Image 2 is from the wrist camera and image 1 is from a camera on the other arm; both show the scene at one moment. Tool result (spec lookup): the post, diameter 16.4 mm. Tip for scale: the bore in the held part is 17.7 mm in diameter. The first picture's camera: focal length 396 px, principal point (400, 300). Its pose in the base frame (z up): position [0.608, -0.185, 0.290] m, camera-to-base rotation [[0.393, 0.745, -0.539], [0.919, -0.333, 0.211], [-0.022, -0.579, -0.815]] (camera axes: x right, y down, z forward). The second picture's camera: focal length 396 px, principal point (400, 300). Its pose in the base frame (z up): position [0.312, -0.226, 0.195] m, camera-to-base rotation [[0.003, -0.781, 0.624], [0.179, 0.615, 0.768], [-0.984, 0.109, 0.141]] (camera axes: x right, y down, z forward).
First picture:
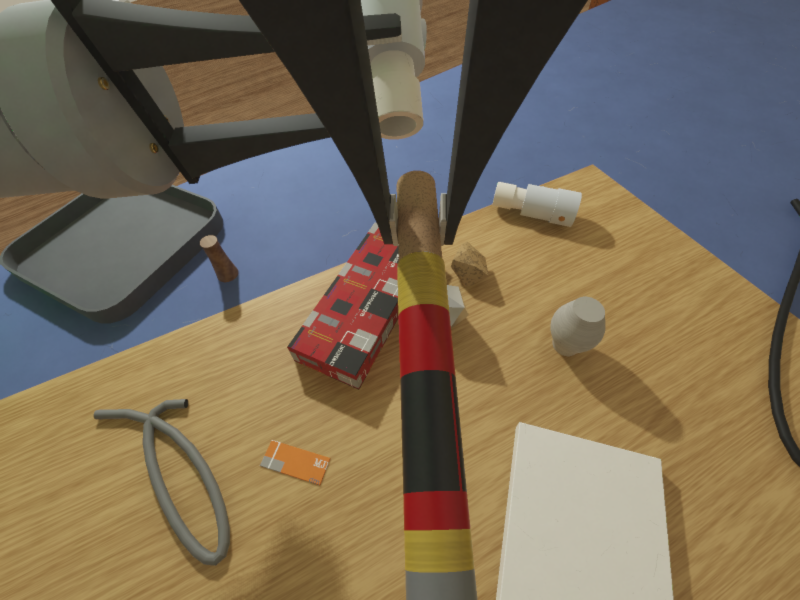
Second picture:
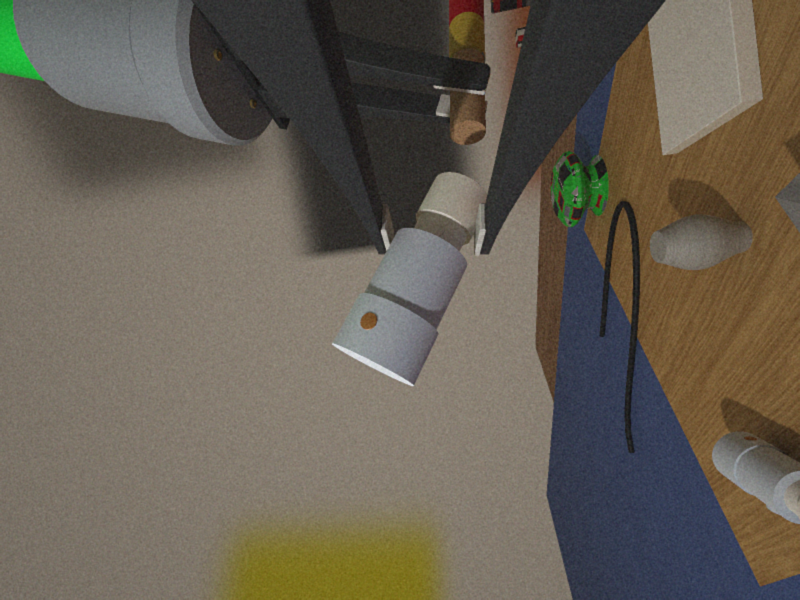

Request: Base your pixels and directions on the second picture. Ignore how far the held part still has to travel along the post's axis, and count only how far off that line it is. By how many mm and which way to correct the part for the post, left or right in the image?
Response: 2.9 mm right

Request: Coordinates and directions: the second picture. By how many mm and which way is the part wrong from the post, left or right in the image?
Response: 2.9 mm left

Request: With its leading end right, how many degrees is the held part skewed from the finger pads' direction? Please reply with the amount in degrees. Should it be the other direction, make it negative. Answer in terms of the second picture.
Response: 24

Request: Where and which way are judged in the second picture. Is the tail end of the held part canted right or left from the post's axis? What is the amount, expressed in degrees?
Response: 24° left

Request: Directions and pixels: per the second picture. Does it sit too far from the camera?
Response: No.
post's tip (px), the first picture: (415, 185)
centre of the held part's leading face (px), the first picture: (397, 126)
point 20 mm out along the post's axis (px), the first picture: (413, 152)
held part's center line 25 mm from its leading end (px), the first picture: (392, 75)
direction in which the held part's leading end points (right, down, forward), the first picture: [0.09, 0.99, -0.09]
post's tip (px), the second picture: (467, 133)
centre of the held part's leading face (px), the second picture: (461, 191)
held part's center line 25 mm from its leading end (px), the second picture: (435, 241)
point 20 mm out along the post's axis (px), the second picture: (468, 171)
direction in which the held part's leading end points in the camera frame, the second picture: [0.45, -0.86, 0.23]
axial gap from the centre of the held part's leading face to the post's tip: 34.5 mm
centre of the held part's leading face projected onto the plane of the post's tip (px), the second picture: (461, 122)
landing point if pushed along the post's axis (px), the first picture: (399, 180)

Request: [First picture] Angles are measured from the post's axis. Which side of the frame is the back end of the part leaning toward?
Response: Left

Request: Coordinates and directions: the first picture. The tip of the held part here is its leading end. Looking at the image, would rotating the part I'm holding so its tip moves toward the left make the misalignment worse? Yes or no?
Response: No
